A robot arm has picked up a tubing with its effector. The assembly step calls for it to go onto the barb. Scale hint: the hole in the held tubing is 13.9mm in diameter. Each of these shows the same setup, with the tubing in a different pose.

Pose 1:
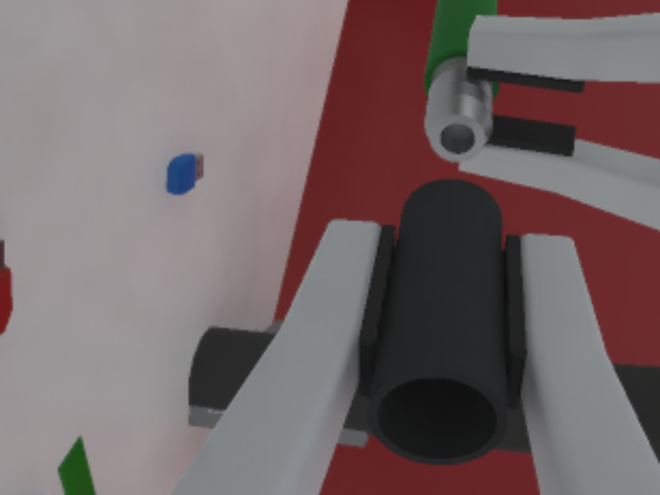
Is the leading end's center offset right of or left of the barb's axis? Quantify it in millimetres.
0.0 mm

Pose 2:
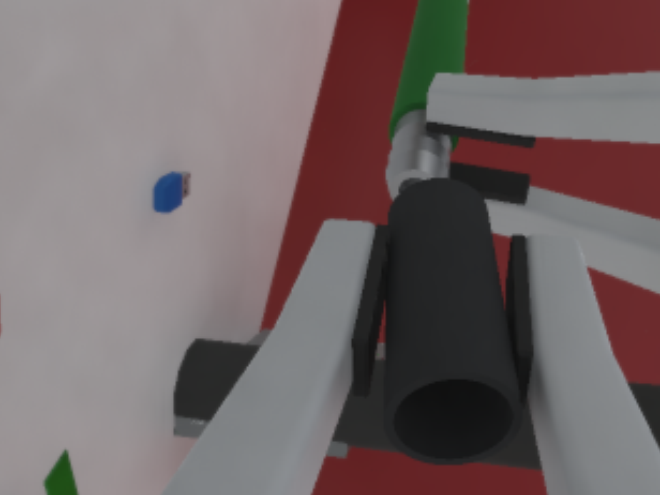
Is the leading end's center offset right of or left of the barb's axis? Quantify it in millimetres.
right, 4.8 mm

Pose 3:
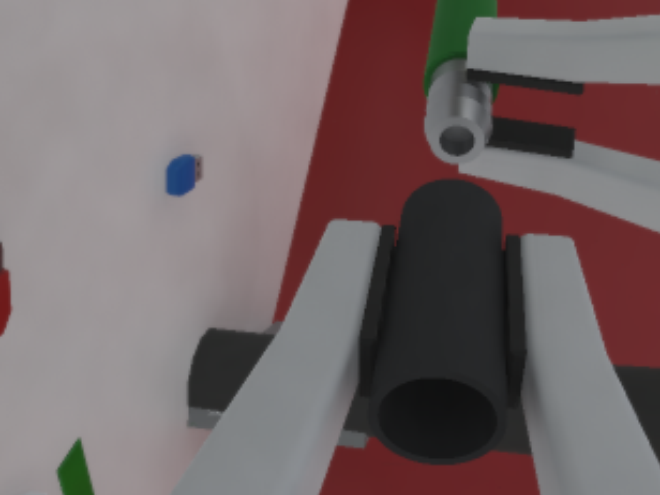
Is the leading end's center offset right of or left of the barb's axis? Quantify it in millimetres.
0.0 mm

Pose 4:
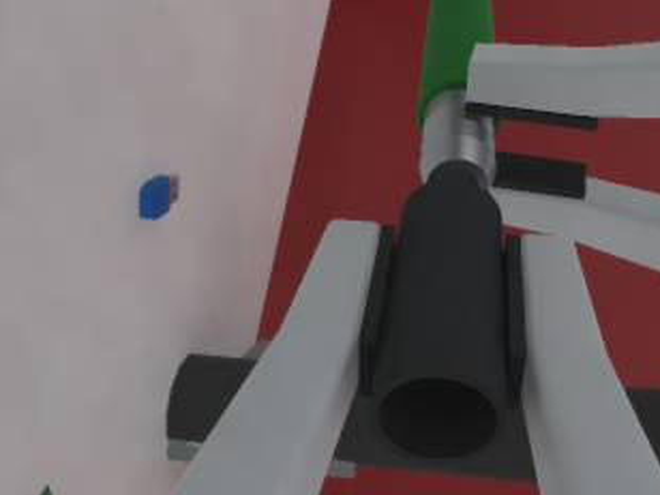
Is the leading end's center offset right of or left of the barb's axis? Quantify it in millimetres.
left, 0.9 mm

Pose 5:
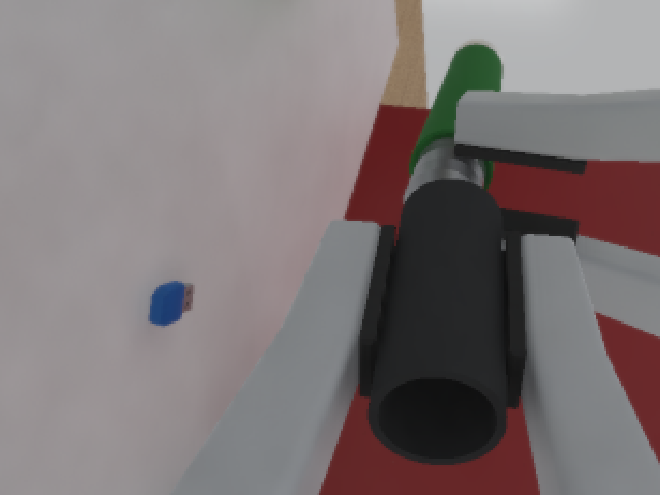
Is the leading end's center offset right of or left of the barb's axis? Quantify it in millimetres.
right, 2.1 mm

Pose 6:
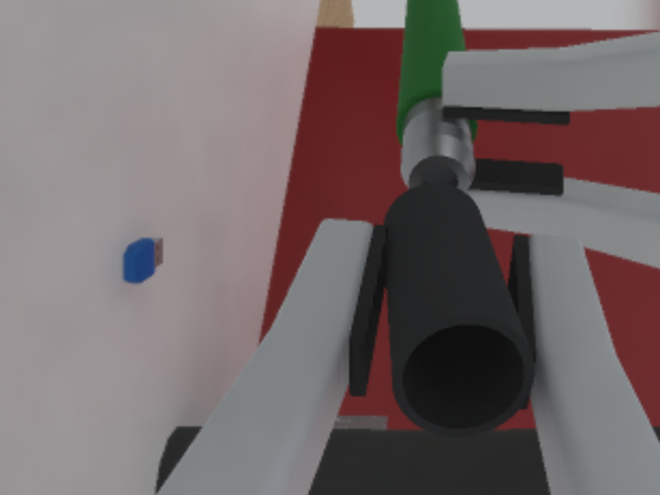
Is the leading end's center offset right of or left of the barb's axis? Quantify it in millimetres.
left, 1.2 mm

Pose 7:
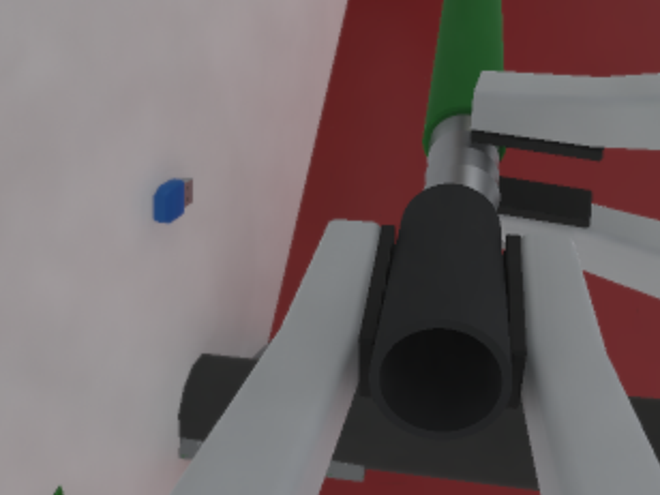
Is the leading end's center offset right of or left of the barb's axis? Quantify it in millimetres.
left, 1.5 mm

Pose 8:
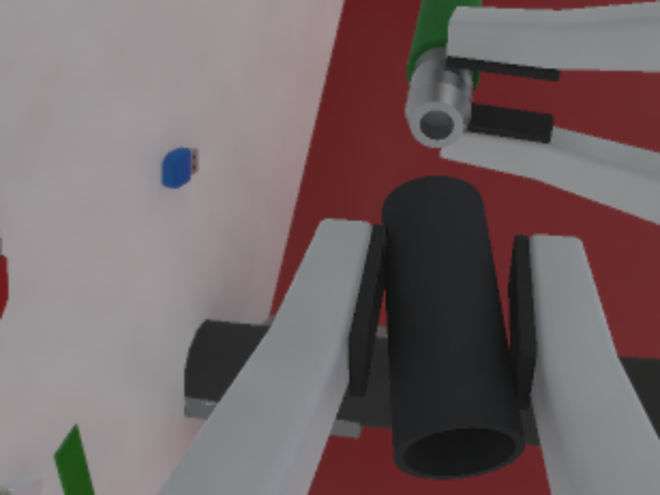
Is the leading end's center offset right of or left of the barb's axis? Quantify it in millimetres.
right, 1.0 mm
